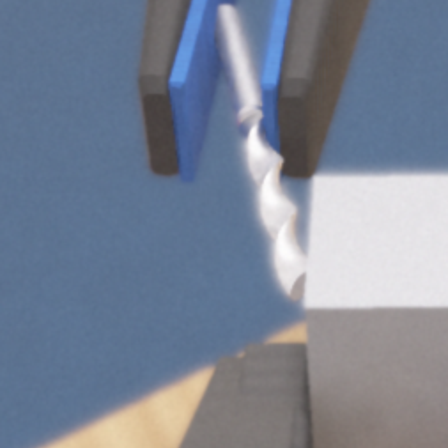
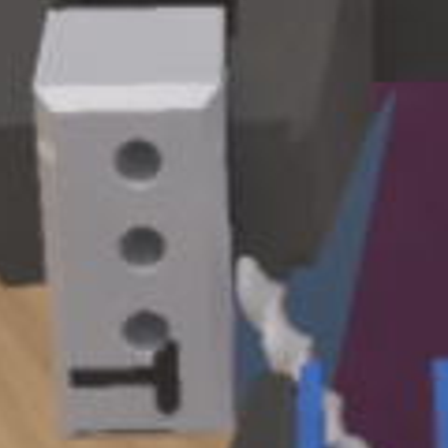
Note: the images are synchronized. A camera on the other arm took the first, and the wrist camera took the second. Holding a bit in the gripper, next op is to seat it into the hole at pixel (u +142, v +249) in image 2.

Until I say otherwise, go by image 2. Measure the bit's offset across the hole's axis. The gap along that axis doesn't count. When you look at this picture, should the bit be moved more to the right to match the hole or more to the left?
left

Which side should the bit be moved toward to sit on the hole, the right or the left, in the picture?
left

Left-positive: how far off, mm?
-8.6 mm

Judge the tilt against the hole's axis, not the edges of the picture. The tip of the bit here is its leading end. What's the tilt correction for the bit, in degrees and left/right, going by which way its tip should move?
13° right
